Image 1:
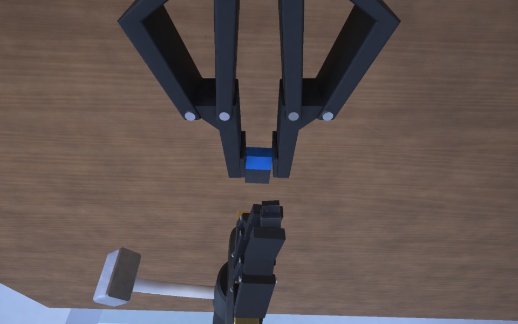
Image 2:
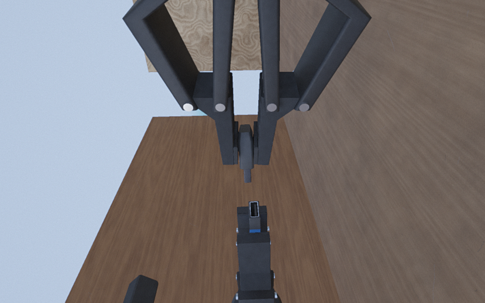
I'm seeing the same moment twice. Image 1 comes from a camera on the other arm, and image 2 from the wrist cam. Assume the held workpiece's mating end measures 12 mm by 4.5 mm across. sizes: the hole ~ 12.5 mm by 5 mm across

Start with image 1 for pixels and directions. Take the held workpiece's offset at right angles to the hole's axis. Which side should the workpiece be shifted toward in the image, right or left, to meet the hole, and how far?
Left, 10.9 mm

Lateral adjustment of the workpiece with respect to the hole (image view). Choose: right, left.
Left

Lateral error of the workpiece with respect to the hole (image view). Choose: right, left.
Right

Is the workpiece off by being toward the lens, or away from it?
Toward the lens, 1.9 mm.

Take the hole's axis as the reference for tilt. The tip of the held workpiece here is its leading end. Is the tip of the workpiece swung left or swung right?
It's swung left.

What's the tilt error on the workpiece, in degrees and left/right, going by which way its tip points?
6° left

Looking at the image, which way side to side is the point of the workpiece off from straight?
Left
